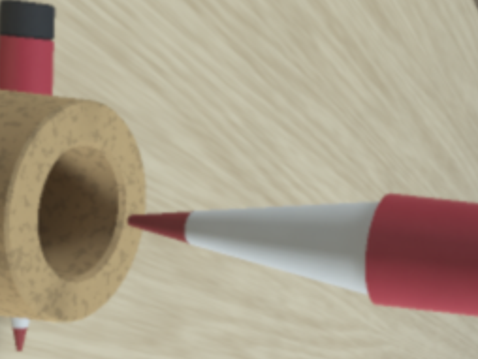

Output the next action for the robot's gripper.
It's lined up and straight, so guide it straight in.
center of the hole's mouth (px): (84, 211)
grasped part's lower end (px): (130, 220)
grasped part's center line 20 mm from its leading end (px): (268, 236)
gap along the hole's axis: 7.1 mm
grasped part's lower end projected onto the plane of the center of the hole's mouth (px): (81, 214)
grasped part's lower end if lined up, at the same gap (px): (133, 217)
